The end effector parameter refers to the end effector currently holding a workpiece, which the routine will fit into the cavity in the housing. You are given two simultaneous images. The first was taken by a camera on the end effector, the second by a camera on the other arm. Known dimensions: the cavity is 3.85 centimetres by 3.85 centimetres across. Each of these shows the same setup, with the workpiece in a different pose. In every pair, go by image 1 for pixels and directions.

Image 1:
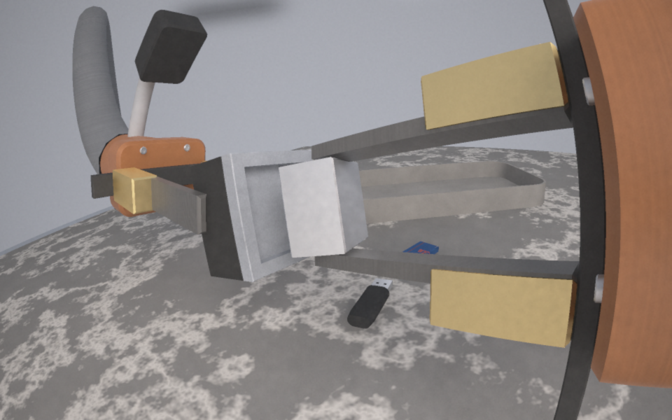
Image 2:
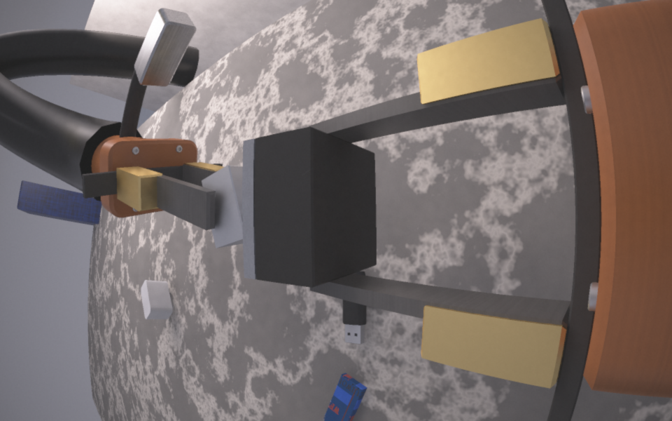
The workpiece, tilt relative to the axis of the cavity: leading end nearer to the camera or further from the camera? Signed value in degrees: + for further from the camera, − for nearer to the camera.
-15

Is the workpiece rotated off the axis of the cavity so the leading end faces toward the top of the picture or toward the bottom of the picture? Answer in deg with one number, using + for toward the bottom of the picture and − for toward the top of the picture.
2

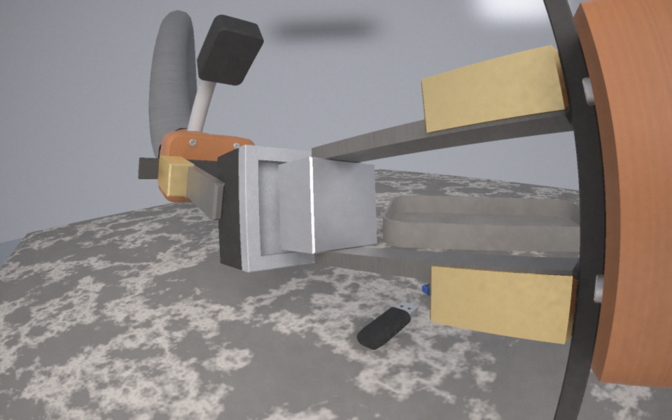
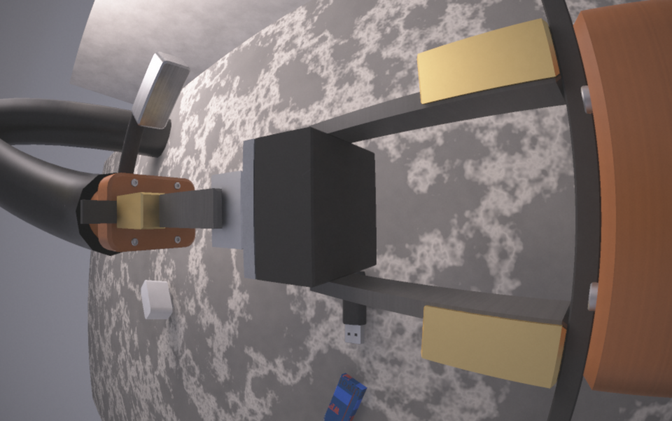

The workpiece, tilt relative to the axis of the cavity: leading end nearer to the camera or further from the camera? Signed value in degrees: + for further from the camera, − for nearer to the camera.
0

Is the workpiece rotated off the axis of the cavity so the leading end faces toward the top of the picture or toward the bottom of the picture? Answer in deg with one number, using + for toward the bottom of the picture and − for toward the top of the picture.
0

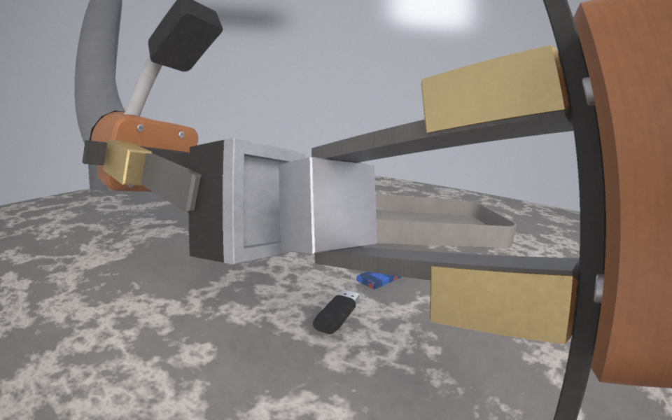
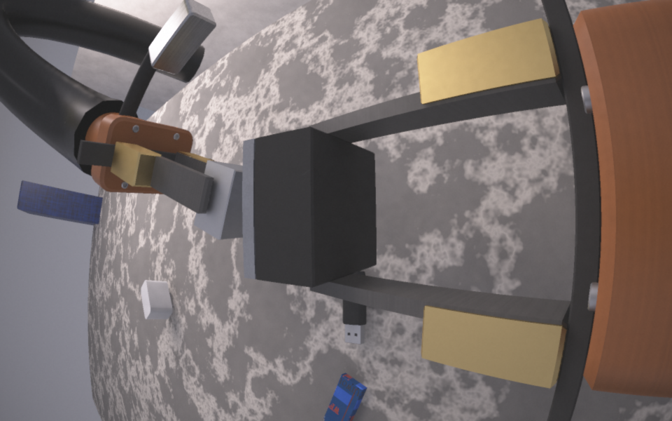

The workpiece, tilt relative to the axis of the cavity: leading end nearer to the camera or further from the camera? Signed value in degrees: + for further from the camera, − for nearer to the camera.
19

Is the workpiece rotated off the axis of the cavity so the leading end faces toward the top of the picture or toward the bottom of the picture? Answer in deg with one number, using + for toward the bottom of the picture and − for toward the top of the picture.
2

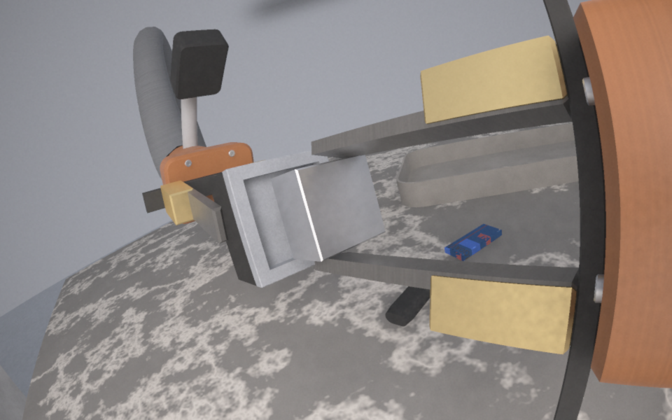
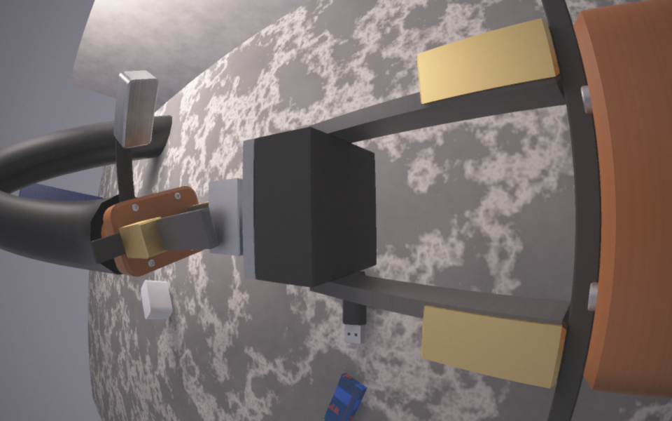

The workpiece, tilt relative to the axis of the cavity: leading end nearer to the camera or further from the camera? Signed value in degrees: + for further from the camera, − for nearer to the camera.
0

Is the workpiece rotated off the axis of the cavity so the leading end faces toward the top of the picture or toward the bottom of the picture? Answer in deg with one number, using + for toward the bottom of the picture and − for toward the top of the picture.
0

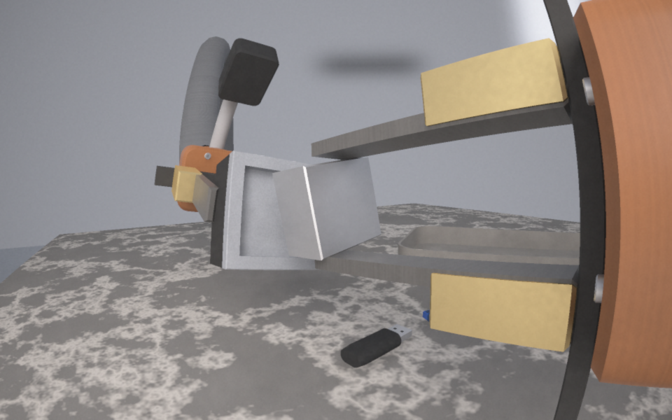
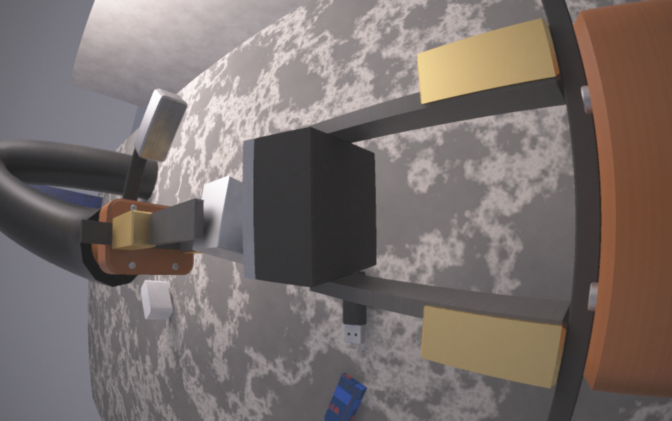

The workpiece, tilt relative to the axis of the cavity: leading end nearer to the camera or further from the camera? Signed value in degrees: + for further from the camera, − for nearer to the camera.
-7

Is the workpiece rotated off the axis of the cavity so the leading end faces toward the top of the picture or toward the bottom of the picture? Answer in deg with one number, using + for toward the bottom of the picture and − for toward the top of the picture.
-4

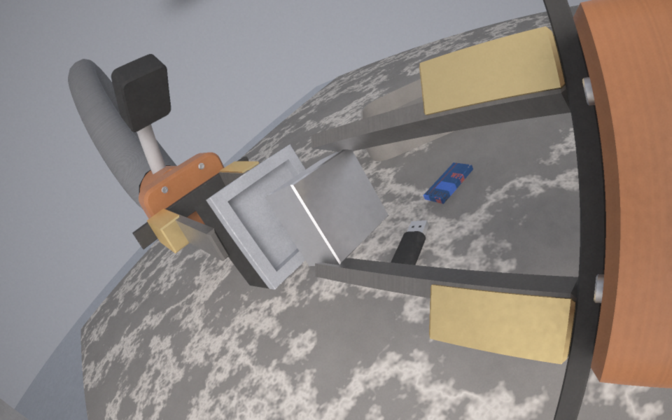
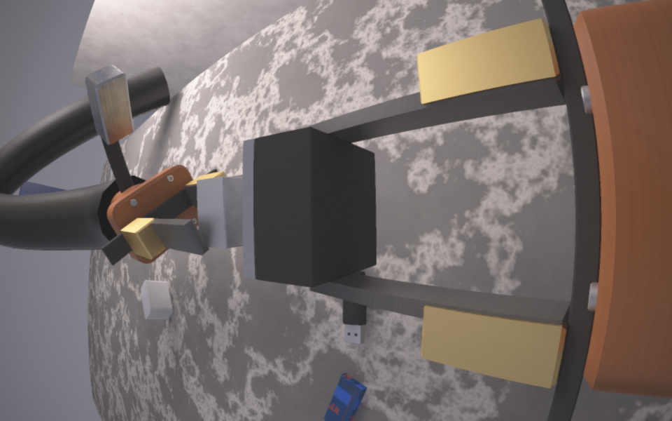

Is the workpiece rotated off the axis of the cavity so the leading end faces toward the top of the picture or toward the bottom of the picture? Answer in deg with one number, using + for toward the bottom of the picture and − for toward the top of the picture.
1
